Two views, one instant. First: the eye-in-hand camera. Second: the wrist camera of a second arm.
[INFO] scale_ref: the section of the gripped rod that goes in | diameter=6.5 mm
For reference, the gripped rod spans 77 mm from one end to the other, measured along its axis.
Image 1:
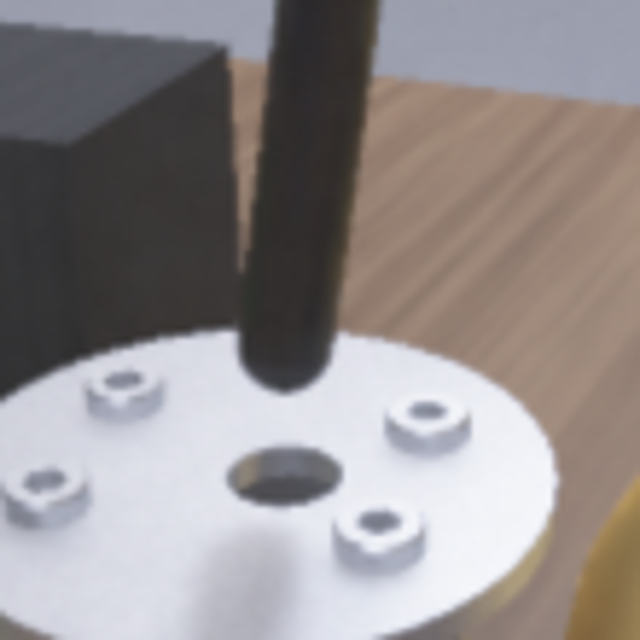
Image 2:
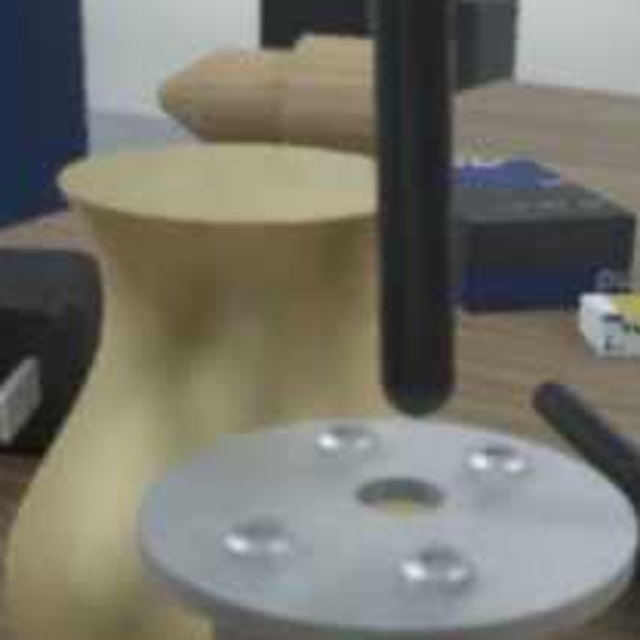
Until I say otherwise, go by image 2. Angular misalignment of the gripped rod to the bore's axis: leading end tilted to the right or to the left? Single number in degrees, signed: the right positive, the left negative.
3

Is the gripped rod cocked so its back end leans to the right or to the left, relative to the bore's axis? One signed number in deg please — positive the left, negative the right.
3

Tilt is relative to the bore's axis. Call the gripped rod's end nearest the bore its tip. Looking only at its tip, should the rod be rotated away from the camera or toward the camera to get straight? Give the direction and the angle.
Away from the camera, 9°

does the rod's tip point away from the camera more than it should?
no
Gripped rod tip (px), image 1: (279, 388)
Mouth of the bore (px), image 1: (284, 475)
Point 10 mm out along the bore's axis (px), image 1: (278, 343)
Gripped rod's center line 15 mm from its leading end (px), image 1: (306, 173)
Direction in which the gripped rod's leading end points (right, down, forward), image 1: [-0.12, 0.94, 0.31]
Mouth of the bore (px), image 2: (401, 495)
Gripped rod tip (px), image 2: (418, 417)
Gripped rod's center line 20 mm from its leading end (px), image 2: (414, 178)
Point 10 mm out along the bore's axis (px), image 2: (405, 386)
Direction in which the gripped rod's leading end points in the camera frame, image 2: [0.01, 0.97, 0.23]
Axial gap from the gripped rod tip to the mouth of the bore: 7.3 mm
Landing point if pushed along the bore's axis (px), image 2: (414, 495)
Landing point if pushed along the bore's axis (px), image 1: (284, 484)
